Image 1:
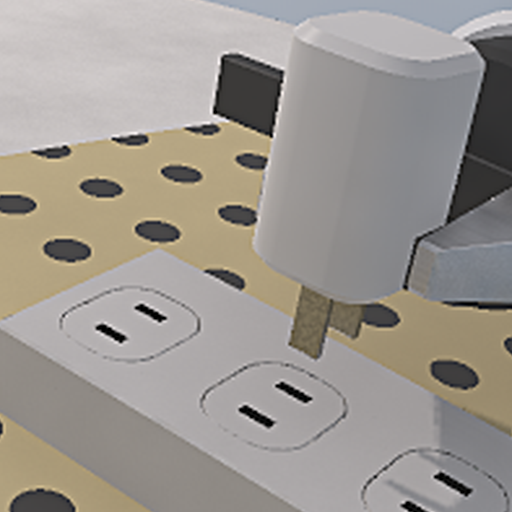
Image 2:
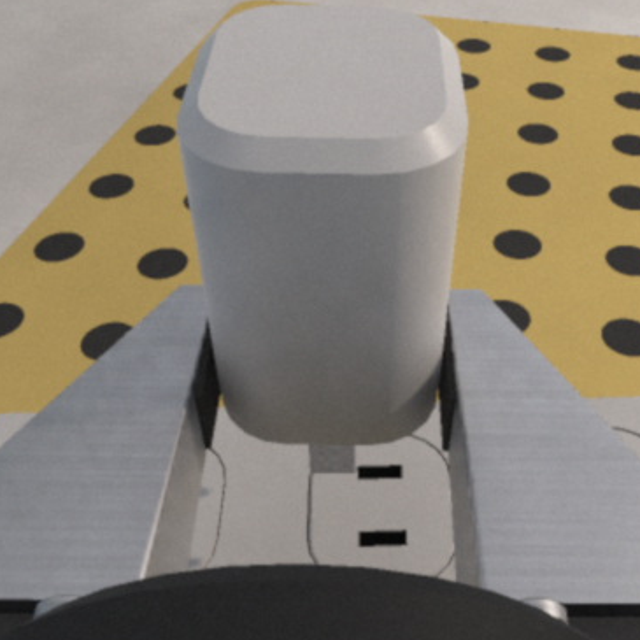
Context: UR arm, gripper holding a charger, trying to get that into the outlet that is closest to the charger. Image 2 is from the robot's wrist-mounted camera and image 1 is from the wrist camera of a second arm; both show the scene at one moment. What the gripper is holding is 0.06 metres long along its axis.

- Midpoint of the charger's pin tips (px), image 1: (323, 342)
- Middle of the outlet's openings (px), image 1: (275, 404)
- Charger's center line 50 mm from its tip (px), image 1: (382, 87)
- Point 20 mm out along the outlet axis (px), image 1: (295, 317)
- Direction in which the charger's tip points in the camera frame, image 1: [-0.12, 0.79, 0.60]
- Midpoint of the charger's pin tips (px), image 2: (334, 434)
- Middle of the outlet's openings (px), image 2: (381, 504)
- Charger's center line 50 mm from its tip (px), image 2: (327, 147)
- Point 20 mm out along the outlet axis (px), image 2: (381, 424)
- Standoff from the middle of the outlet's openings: 18.1 mm
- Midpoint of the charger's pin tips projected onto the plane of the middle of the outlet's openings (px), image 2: (338, 505)
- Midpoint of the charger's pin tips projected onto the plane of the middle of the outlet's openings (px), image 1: (304, 420)
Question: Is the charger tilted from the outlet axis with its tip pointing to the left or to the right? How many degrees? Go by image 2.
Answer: Left, 1 degree
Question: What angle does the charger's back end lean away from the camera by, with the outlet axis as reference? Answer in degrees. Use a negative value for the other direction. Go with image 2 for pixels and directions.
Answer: -2
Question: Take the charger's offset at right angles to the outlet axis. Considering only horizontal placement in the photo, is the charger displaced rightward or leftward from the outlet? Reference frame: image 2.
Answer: It's displaced leftward.
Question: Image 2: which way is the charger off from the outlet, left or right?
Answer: left
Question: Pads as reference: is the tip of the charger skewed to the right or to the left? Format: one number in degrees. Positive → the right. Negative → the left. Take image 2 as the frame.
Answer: 0
